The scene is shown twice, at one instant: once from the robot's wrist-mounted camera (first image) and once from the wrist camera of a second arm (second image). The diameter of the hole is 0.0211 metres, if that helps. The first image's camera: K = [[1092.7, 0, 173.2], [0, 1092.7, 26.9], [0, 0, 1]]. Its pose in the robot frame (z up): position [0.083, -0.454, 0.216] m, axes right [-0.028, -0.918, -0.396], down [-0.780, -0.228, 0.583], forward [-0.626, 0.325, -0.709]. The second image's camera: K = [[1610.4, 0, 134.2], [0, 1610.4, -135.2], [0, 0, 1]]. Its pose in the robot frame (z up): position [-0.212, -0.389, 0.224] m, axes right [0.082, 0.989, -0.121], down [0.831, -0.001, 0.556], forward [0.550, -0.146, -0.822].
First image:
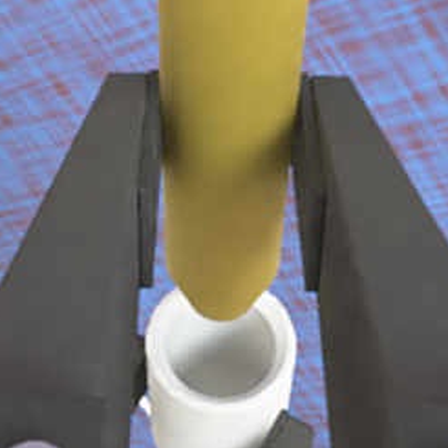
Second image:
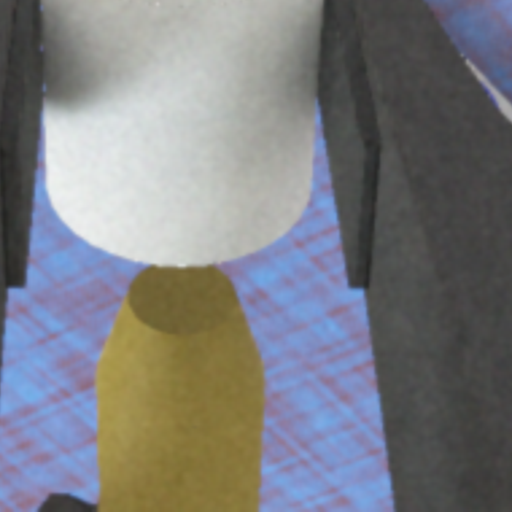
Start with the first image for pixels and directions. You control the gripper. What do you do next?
It's lined up and straight, so slide it straight in.
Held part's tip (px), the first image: [220, 291]
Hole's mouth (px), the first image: [220, 339]
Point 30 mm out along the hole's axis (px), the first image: [224, 251]
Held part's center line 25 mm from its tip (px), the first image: [224, 209]
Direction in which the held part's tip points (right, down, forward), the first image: [0.01, 0.70, 0.72]
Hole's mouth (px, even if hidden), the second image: [178, 178]
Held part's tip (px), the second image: [182, 295]
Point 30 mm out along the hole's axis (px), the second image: [175, 386]
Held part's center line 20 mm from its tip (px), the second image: [180, 426]
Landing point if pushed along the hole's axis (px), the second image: [183, 176]
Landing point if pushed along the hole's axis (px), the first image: [218, 337]
